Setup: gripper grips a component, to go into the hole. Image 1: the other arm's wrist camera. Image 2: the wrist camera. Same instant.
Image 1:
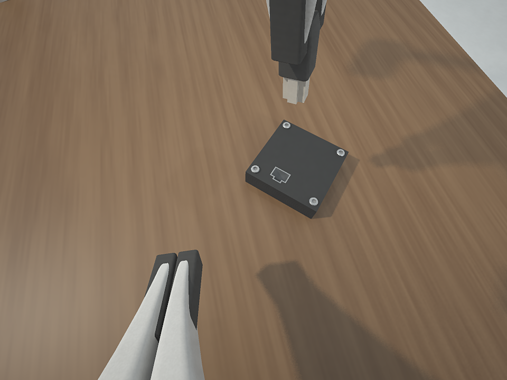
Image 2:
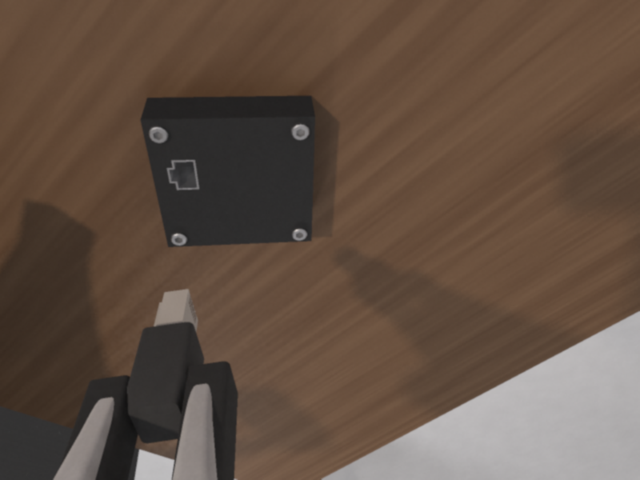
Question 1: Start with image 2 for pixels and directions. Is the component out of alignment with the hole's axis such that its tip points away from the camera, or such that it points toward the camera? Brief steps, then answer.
If it were straight, the component would be seen about 49° from end-on
It's seen about 41° from end-on
Its tail end leans 49 - 41 = 8° toward the camera, so its tip points away from the camera
=> Away
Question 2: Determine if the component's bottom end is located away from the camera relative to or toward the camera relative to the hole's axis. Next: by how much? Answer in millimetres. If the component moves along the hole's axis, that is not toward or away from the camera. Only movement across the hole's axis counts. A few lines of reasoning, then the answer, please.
Image 2: tip at (181, 306), hole at (185, 175)
Image 1: tip at (295, 96), hole at (280, 174)
Let g be the gap along the axis, d the offset away from image 2's camera, and s the offset to the right in image 2
s ≈ 4.6 mm
In image 2 it looks 36.3 mm out along the axis: 0.58 g + 0.81 d - 0.01 s = 36.3
In image 1 it looks 42.0 mm out along the axis: 0.5 g - 0.42 d + 0.76 s = 42.0
Solving: g = 71.6 mm, d = -6.4 mm
=> Toward, 6.4 mm
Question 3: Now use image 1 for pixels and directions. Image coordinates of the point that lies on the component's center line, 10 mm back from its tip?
(296, 80)
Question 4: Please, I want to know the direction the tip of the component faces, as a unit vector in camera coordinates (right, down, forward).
[0.09, 0.49, 0.87]
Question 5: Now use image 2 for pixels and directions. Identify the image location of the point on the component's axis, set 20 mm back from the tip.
(171, 358)
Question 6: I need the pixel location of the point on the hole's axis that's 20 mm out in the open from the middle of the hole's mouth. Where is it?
(180, 207)
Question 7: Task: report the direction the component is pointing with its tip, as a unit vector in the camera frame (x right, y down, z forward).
[-0.10, -0.55, 0.83]
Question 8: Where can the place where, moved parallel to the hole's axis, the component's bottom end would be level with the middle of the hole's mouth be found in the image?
(199, 162)
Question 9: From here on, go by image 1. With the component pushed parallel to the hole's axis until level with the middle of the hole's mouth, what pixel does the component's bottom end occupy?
(278, 165)
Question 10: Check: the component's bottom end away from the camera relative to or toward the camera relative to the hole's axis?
Away
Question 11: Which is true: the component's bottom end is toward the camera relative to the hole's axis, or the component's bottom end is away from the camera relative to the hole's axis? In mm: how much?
Away, 7.3 mm
